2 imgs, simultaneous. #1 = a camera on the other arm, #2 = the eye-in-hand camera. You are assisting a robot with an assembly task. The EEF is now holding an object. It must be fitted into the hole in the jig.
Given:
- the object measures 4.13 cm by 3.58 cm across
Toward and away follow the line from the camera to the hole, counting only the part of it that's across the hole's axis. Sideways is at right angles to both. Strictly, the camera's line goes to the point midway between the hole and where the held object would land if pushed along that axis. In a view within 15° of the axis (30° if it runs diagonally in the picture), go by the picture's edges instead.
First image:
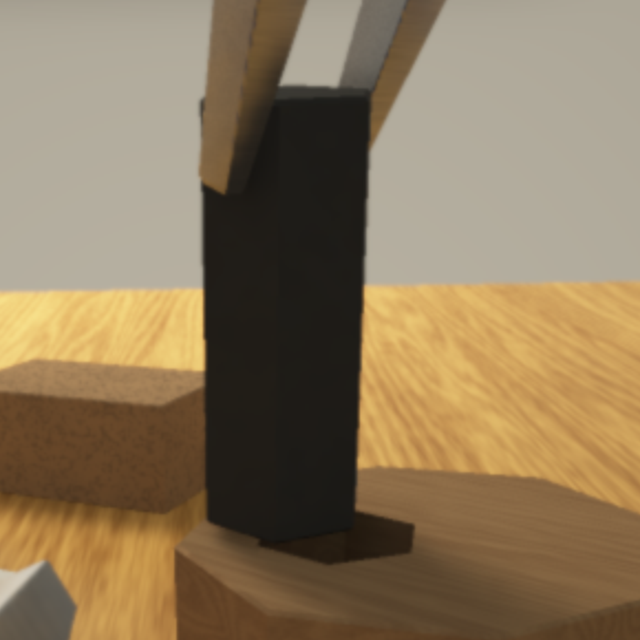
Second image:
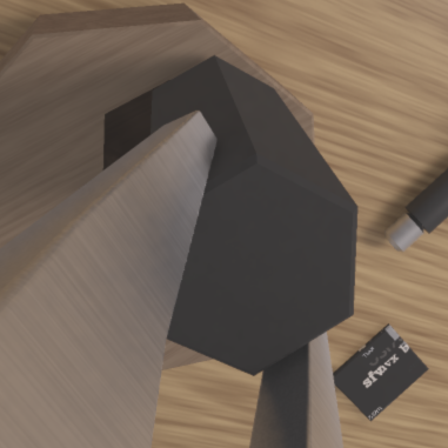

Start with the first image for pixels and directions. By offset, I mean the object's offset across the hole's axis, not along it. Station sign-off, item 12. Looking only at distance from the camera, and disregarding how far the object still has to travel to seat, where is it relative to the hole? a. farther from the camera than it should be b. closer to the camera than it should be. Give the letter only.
a

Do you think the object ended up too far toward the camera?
No

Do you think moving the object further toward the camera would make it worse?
No

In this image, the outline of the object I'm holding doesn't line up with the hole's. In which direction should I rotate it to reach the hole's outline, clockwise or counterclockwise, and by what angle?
Clockwise, 3°.

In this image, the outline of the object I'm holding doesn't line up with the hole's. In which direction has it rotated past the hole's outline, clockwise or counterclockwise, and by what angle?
Counterclockwise, 3°.

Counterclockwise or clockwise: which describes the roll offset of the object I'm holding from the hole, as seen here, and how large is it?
Counterclockwise, 3°.

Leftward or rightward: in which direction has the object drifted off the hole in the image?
Leftward

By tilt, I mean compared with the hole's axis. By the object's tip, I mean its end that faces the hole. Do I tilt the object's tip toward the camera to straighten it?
Yes.

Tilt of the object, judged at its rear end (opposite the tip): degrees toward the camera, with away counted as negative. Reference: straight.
6°

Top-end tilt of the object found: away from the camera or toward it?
The top end is tilted 6° toward the camera.
